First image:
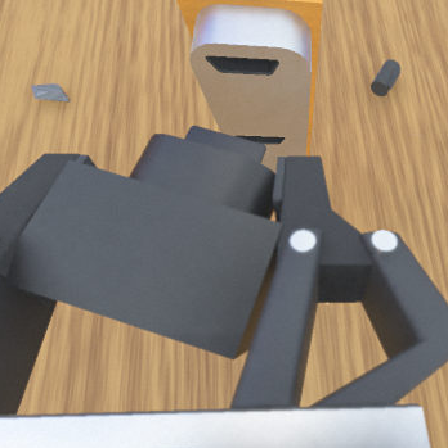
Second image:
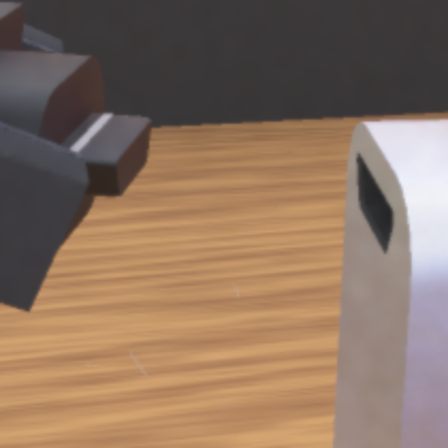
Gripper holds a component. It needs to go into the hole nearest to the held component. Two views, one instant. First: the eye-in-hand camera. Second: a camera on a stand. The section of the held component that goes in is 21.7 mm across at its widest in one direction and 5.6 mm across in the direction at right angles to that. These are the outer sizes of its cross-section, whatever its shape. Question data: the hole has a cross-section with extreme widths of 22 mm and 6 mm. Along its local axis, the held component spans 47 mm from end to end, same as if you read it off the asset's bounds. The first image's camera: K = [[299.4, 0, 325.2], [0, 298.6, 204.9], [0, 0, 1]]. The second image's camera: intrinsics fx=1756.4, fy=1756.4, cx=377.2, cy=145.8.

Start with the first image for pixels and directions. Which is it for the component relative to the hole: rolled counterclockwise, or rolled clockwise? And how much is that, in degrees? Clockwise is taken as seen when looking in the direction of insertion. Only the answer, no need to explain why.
counterclockwise, 4 degrees

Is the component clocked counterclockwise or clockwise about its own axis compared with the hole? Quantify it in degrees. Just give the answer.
counterclockwise, 4 degrees

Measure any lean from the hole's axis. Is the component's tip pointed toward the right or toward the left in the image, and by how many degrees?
Toward the right, 17°

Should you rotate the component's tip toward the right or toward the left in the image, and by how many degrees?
Toward the left, 17°

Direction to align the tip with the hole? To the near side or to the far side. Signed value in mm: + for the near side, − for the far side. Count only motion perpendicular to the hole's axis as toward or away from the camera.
-7.1

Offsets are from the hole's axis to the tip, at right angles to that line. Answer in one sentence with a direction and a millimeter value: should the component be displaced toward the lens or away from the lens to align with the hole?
It should be displaced 7.1 mm away from the lens.

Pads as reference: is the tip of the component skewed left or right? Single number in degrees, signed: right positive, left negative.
17

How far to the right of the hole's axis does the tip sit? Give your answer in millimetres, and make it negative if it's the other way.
-1.6
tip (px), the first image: (231, 140)
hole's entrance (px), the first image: (244, 66)
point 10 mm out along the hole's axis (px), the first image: (241, 91)
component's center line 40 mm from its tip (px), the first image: (165, 284)
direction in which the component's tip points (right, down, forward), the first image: [0.29, -0.91, 0.31]
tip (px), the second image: (134, 159)
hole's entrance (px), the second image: (373, 205)
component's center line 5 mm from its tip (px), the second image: (95, 156)
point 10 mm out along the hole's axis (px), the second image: (299, 207)
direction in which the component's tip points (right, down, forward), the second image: [0.99, 0.08, -0.07]
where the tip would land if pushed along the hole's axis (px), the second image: (376, 153)
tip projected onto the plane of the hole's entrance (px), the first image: (240, 48)

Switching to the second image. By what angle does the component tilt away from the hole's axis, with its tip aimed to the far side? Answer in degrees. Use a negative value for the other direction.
-16

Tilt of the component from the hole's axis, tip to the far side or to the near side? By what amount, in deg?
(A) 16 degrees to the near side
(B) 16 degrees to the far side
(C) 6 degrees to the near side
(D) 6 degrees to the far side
A
